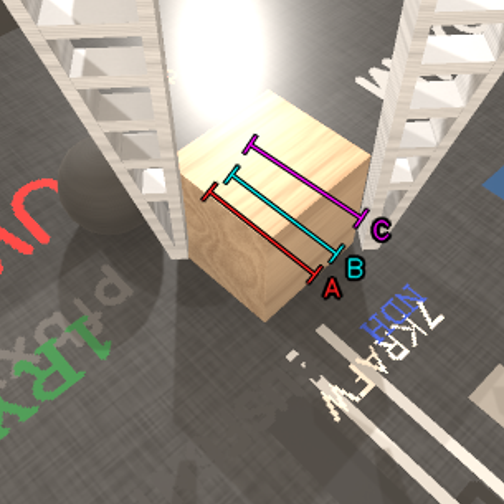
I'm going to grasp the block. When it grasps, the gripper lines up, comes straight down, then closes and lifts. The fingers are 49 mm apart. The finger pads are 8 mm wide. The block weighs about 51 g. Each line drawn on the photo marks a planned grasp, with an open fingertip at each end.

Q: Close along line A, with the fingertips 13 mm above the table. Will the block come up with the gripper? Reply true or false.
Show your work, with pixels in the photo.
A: Open fingertips: [209, 191] and [314, 274]
Way in: clear.
The fingers overlap it by 31 mm from their tips.
Width at the pads: 41 mm
Once gripped, the pads press on it head-on.
Weight: about 51 g
Center of mass: [266, 205], 4 mm horizontally from the middle of where it's gripped
The pads can hold that.
Answer: true
